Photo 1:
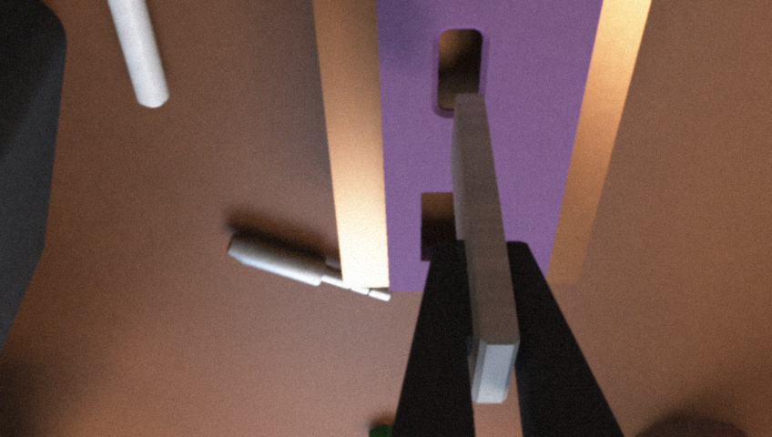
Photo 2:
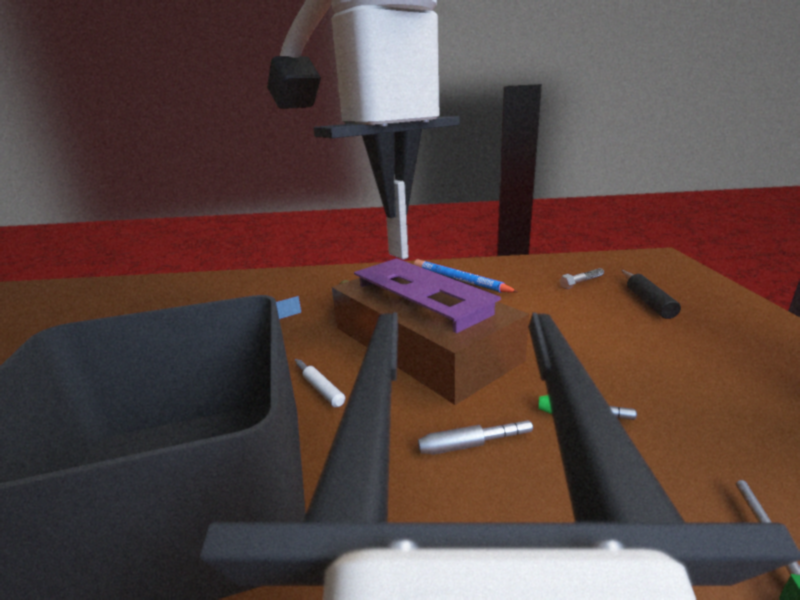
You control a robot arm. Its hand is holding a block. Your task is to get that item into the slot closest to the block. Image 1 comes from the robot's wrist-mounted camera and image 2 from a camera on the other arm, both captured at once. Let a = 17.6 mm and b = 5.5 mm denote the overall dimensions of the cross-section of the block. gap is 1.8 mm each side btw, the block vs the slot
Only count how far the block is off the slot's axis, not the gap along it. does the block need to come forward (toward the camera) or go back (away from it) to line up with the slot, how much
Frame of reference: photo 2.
forward, 0.7 mm
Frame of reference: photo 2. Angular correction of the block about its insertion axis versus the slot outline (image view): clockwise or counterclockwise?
counterclockwise
